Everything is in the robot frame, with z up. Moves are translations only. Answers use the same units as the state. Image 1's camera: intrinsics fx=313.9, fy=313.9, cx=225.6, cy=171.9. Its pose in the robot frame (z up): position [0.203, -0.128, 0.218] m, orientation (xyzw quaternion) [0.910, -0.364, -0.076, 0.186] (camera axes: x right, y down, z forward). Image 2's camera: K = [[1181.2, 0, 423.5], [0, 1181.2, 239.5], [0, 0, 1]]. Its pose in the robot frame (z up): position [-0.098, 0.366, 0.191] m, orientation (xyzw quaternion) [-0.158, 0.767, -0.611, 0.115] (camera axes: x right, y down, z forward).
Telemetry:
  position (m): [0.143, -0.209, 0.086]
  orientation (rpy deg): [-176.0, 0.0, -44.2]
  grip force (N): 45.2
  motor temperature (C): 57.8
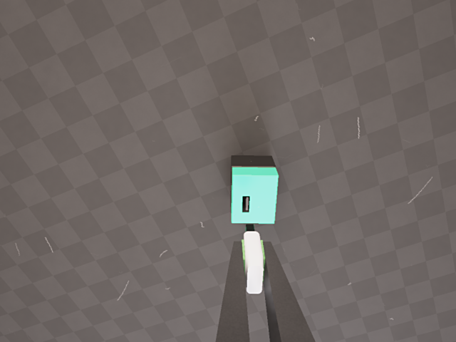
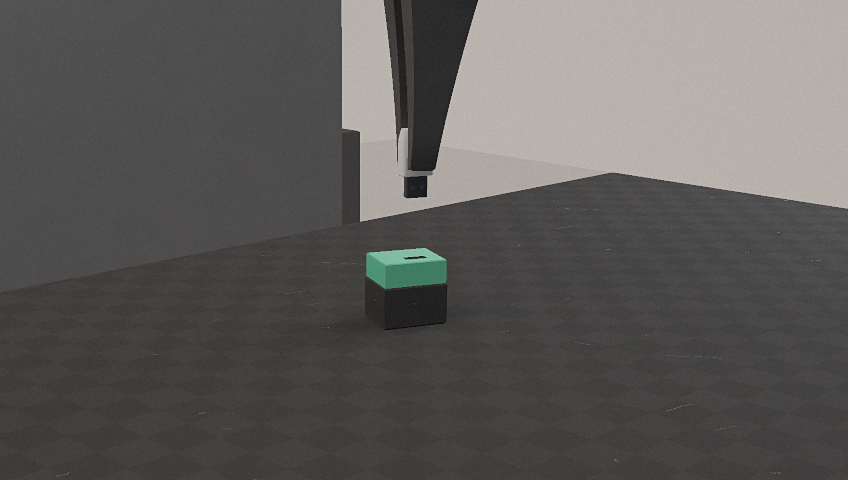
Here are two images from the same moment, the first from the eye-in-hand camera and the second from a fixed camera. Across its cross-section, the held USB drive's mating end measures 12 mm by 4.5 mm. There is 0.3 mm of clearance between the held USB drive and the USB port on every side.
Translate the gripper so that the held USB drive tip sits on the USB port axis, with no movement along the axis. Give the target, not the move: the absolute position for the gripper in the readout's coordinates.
[0.143, -0.209, 0.086]
